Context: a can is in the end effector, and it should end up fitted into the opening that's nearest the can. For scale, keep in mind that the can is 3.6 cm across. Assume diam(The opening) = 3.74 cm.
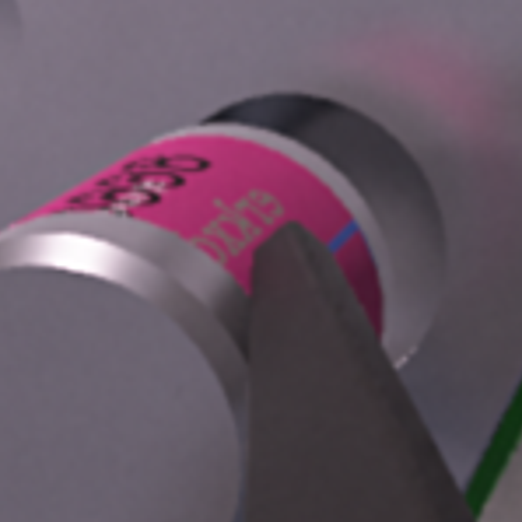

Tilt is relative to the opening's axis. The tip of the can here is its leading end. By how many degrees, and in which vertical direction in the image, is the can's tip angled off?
3° up
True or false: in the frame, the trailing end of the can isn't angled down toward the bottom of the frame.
False
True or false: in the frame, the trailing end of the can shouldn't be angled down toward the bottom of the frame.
True
